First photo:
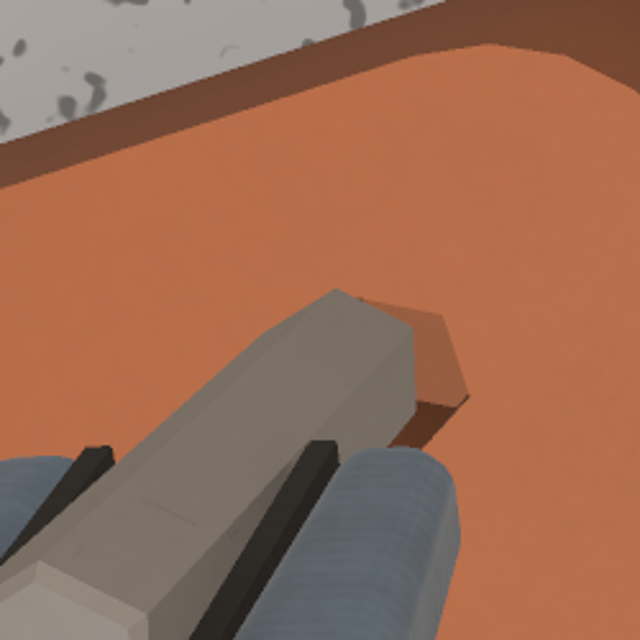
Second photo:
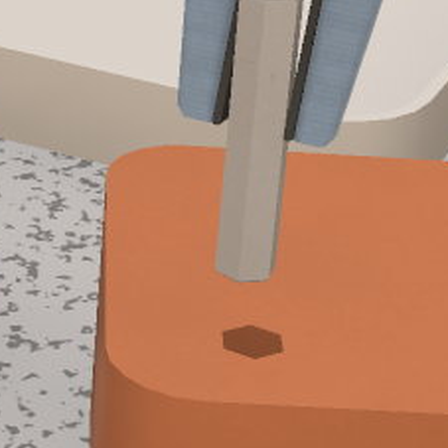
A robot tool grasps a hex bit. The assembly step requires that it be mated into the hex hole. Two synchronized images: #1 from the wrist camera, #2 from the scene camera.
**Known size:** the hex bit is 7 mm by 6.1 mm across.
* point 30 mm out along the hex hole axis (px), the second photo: (278, 100)
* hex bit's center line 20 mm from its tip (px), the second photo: (261, 104)
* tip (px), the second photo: (244, 271)
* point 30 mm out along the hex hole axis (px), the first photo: (151, 620)
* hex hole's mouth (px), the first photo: (383, 379)
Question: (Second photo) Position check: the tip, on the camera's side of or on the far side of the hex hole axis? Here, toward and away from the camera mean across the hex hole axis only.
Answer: camera's side
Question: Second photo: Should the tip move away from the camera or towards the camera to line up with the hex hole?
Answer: away
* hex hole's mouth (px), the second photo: (252, 341)
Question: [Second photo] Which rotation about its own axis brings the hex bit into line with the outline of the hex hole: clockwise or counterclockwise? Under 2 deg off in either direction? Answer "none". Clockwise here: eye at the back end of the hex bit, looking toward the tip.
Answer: counterclockwise
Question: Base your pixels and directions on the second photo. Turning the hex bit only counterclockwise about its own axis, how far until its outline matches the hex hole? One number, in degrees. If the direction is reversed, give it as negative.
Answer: 16
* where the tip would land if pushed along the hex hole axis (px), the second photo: (236, 353)
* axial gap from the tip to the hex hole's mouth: 10.5 mm
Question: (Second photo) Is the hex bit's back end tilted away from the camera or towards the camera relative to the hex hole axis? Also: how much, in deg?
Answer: 1 deg away
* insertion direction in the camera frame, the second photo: [-0.07, 0.89, 0.44]
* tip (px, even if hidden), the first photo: (342, 369)
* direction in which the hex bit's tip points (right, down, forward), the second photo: [-0.07, 0.90, 0.43]
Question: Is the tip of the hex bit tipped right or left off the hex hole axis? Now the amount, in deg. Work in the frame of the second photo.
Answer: 0 deg
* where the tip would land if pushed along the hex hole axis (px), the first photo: (407, 306)
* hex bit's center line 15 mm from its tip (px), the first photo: (228, 487)
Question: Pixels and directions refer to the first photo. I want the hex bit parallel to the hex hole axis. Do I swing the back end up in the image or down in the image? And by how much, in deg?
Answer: 1 deg up
